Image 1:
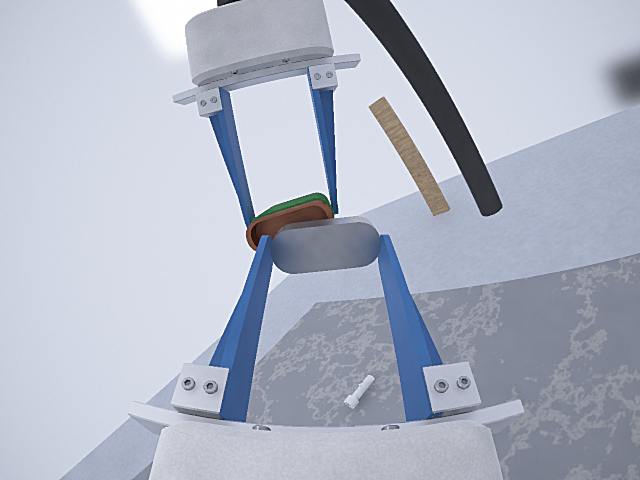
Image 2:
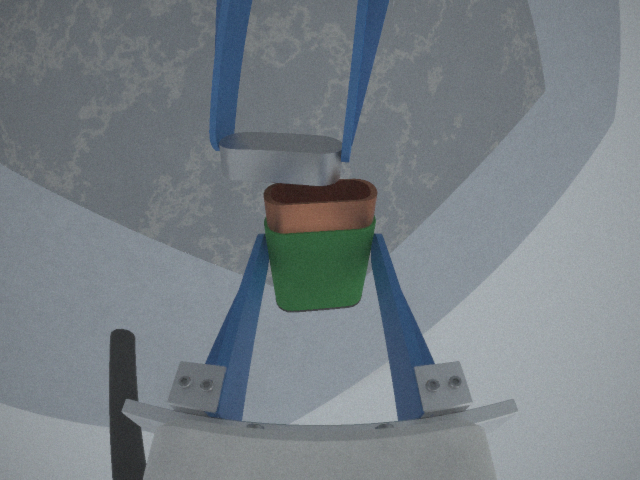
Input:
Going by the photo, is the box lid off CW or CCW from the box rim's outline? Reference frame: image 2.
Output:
It's off 10° CW.
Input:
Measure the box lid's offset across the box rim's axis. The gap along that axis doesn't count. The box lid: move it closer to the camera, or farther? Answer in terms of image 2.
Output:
Closer
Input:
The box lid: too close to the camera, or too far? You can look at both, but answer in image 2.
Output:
Too far
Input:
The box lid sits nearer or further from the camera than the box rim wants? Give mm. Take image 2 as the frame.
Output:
Further, 12 mm.
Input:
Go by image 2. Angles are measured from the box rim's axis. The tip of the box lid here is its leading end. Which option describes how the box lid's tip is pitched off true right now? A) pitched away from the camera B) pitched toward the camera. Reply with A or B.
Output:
B
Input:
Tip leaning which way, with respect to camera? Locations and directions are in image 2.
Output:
Toward the camera.
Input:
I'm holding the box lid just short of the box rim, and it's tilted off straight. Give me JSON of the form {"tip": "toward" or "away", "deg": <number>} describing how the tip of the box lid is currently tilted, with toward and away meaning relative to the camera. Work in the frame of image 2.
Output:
{"tip": "toward", "deg": 3}
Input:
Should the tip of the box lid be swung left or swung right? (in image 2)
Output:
It should be swung right.
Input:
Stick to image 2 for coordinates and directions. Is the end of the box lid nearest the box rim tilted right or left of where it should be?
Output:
left
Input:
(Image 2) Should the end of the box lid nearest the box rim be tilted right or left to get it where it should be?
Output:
right
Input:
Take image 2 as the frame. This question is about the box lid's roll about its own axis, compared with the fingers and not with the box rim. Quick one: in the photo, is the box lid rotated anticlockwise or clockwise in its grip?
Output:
It's rotated anticlockwise in its grip.
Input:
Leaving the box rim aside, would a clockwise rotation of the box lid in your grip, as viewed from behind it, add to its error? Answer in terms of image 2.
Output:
No
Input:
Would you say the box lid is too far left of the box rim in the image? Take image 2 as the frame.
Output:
Yes
